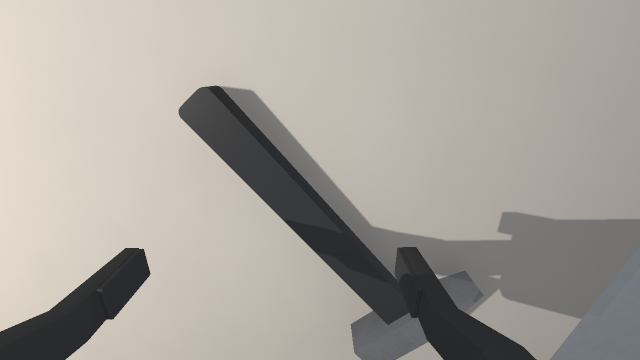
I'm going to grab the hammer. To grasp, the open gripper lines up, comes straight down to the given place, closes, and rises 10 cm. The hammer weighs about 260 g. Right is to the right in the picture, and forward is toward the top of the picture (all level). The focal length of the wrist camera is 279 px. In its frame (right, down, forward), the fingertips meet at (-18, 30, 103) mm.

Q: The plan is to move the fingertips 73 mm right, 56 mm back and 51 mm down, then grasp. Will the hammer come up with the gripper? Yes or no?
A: Yes

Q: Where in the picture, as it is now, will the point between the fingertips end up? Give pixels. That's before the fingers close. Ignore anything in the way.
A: (409, 284)

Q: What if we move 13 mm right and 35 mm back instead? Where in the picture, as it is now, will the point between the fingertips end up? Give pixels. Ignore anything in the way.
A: (309, 330)

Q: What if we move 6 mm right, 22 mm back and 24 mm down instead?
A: (295, 266)
